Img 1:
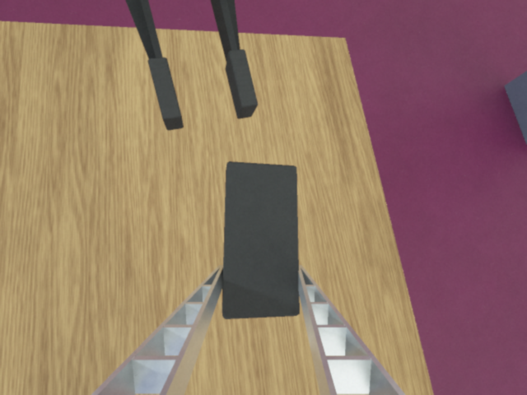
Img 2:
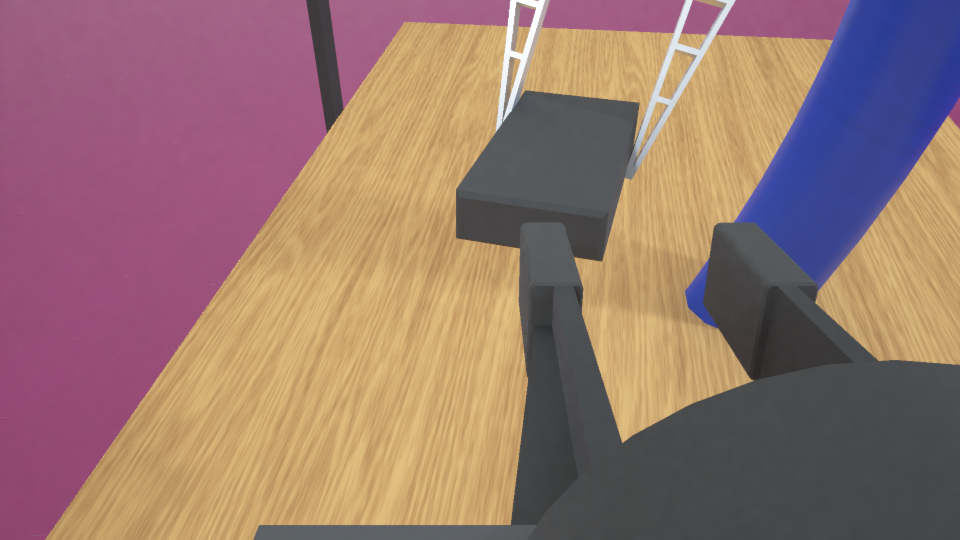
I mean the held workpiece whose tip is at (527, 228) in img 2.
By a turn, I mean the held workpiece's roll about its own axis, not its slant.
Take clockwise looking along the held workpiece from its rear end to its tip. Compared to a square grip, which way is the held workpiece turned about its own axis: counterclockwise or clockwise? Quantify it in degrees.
11° clockwise

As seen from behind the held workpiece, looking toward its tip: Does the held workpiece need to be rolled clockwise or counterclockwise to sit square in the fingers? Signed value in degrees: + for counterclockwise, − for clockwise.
11
